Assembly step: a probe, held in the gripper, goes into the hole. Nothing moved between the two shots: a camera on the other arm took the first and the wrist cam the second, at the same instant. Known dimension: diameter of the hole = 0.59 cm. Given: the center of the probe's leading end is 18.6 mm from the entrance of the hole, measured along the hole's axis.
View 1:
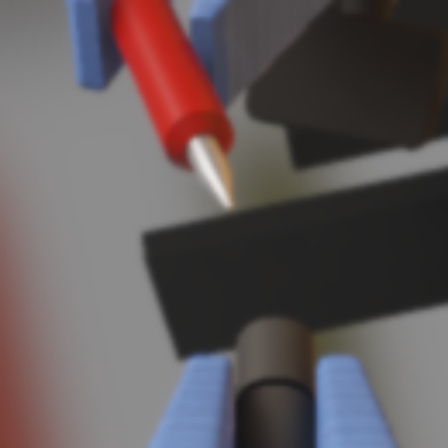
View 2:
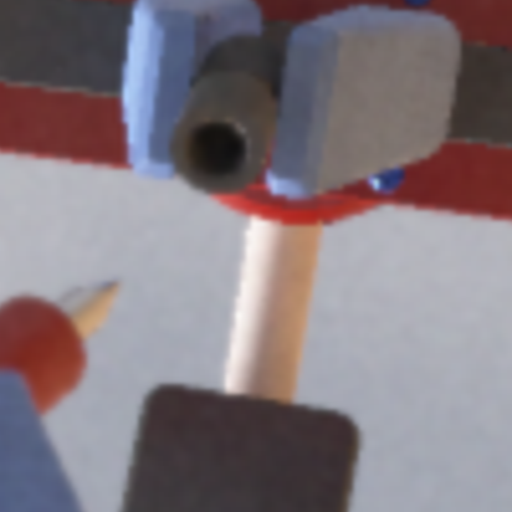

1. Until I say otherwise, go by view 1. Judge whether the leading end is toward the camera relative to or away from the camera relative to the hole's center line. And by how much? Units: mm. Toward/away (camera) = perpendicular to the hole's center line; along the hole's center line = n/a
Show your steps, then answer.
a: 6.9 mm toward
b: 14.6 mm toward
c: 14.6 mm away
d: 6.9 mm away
View 1: leading end at (230, 208), hole at (276, 347)
View 2: leading end at (118, 282), hole at (217, 150)
Let g be the gap along the axis, d the offset away from view 1's camera, and s the offset to the right in view 1
s ≈ -6.3 mm
In view 1 it looks 17.8 mm out along the axis: 0.69 g - 0.73 d - 0.02 s = 17.8
In view 2 it looks 14.6 mm out along the axis: 0.38 g - 0.9 d - 0.23 s = 14.6
Solving: g = 18.4 mm, d = -6.9 mm
Answer: a
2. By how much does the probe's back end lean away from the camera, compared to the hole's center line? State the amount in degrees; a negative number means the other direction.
-1
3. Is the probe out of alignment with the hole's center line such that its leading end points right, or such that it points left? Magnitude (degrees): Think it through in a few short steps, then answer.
Leading end at (230, 208)
50 mm back along its center line: (138, 10)
If it were straight, that would be at (240, 12)
The difference has a component of 100.7 px left
At about 6.48 px/mm, that's 100.7 / 6.48 = 15.5 mm
Its back end leans asin(15.5 / 50) = 18° that way, so its leading end points right
Answer: 18 degrees right
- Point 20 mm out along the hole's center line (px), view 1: (277, 244)
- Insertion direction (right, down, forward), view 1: [0.00, 0.72, -0.69]
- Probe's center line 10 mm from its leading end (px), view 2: (65, 325)
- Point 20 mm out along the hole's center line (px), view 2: (187, 229)
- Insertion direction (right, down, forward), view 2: [0.25, -0.48, 0.84]
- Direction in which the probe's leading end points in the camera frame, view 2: [0.54, -0.43, 0.72]
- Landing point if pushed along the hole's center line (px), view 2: (150, 206)
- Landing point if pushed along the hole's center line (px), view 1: (225, 303)
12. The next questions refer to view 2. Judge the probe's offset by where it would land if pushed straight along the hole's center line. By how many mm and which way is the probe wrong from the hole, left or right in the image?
4.1 mm left
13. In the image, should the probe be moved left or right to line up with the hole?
Right
